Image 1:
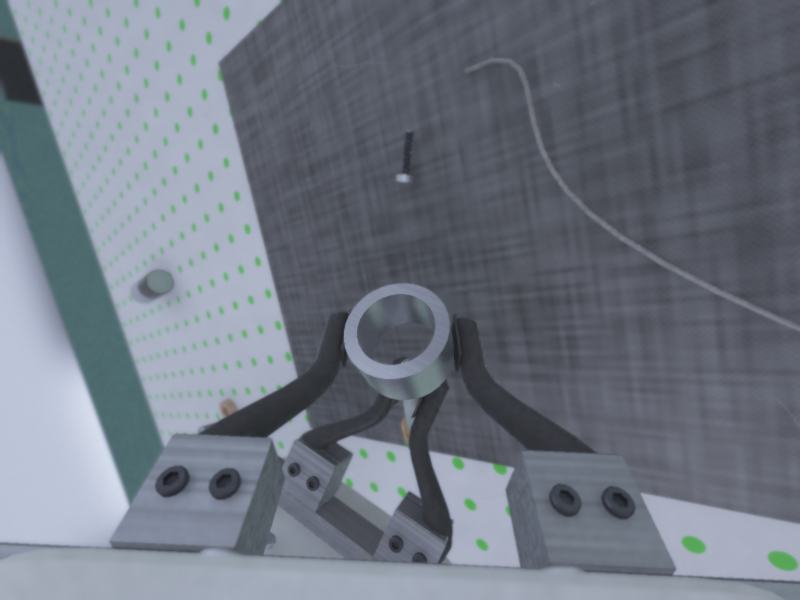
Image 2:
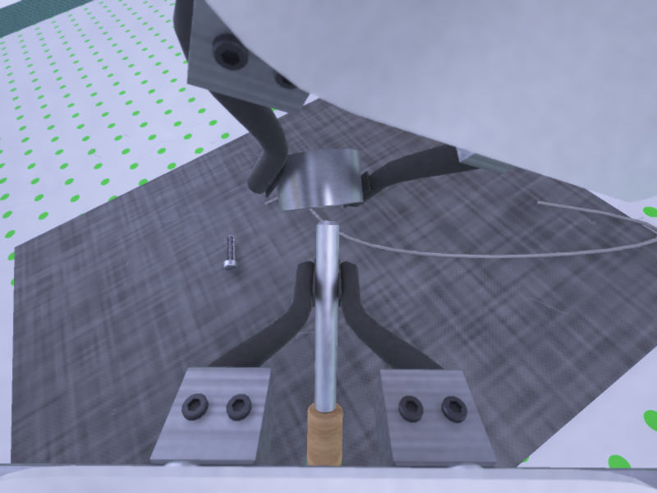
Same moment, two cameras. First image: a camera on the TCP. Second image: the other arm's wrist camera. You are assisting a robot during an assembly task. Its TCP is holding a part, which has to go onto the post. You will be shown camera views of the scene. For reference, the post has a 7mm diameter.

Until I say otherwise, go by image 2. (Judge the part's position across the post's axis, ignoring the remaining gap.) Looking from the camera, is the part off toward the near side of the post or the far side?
Far side

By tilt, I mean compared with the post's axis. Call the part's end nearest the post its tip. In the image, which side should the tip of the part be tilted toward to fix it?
Left

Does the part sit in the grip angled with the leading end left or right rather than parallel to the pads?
Right

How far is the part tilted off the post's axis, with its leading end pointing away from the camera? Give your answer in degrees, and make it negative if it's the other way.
4

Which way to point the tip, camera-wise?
Toward the camera.
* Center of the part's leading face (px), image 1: (407, 353)
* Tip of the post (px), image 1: (410, 368)
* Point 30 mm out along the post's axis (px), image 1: (406, 310)
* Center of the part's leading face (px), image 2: (321, 206)
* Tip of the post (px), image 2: (327, 220)
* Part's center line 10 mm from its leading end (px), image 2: (317, 173)
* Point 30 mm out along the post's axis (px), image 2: (329, 119)
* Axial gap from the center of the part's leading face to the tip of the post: 4.3 mm
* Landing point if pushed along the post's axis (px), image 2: (321, 220)
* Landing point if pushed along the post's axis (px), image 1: (407, 360)
